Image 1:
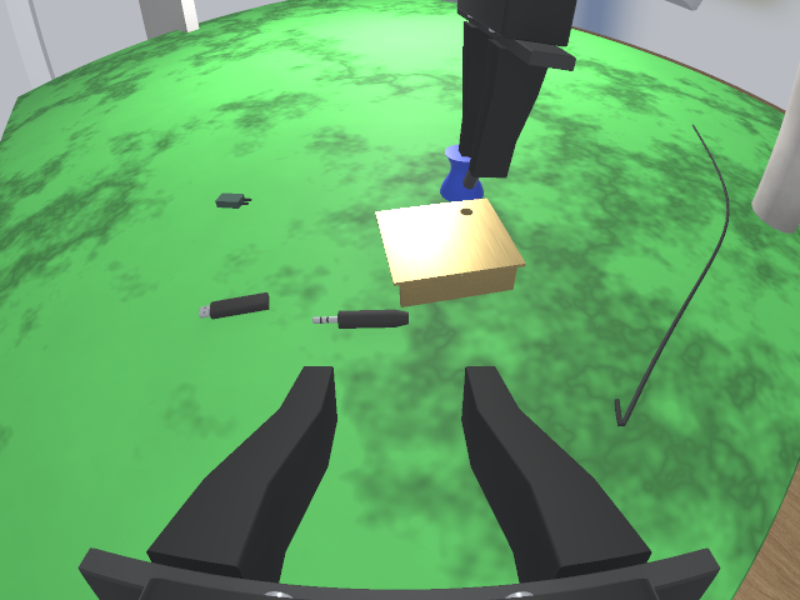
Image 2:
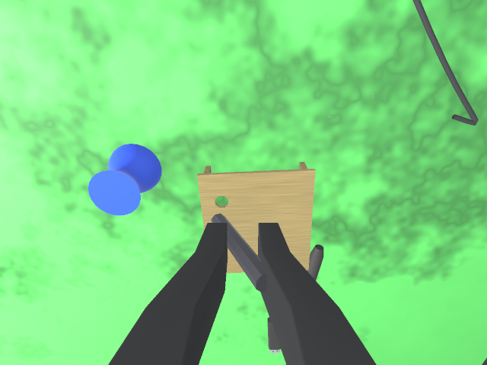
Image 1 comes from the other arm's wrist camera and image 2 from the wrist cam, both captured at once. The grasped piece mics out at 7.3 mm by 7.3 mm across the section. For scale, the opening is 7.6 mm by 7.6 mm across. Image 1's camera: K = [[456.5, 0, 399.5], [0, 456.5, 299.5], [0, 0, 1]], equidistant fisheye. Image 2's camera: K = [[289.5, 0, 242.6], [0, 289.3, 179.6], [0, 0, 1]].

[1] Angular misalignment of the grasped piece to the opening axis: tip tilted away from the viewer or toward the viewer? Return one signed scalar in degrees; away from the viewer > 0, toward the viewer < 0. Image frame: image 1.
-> 20
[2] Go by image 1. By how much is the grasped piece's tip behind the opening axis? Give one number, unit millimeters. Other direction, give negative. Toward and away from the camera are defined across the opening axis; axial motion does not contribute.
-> 0.6
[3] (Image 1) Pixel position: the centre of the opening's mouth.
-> [466, 211]
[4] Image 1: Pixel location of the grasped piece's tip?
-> [468, 184]
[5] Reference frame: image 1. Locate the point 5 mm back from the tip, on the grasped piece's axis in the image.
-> [471, 179]
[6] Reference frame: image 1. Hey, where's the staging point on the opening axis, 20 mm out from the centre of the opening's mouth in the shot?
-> [468, 183]
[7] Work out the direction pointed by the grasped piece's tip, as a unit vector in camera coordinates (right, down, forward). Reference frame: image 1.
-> [-0.15, 0.38, 0.91]
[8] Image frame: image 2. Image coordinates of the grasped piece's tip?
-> [218, 220]
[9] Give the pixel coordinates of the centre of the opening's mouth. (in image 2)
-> [221, 201]
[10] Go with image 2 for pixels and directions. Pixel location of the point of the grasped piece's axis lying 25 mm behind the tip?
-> [235, 243]
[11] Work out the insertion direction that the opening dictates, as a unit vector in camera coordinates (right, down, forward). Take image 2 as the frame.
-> [0.00, -0.44, 0.90]
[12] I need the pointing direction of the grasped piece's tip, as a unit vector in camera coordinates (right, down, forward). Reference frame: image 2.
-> [-0.38, -0.28, 0.88]
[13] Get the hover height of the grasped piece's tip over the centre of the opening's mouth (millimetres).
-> 19.4
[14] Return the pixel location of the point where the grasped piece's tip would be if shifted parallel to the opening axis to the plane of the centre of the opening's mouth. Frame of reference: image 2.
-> [220, 201]
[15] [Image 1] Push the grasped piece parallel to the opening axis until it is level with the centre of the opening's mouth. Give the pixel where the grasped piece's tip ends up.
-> [466, 211]
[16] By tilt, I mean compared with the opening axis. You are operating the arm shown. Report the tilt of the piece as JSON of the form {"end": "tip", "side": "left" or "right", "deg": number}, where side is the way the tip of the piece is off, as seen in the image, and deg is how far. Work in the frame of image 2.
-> {"end": "tip", "side": "left", "deg": 21}
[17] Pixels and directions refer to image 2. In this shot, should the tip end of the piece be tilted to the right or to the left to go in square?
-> It should be tilted to the right.
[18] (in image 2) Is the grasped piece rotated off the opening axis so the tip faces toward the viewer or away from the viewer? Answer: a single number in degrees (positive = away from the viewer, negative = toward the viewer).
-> 12
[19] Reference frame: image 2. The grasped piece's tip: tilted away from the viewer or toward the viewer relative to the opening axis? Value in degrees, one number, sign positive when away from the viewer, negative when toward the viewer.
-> 12
